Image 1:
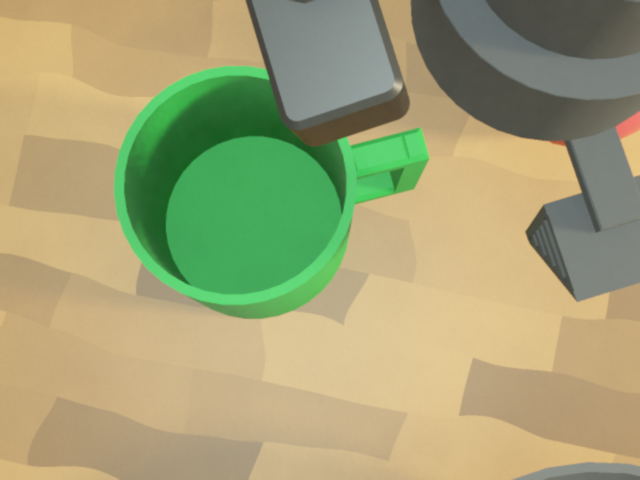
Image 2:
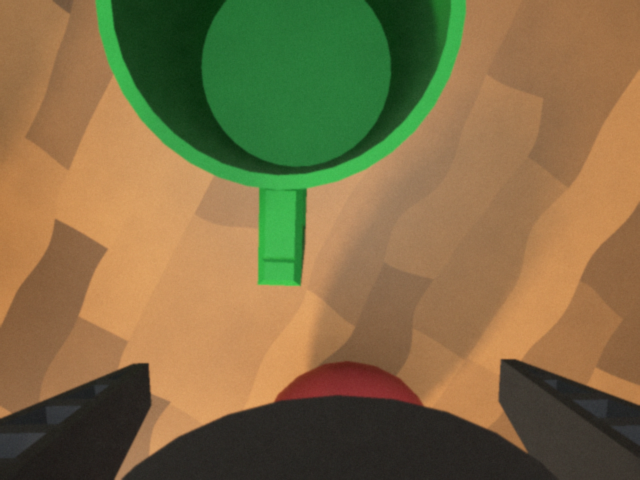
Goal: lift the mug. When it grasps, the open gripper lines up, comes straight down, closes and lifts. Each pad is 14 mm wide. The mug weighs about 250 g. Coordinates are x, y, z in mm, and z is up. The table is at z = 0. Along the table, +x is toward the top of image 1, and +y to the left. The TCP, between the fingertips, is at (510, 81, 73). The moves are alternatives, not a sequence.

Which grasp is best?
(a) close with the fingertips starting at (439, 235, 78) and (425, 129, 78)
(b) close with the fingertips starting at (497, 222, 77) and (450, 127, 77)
(b)
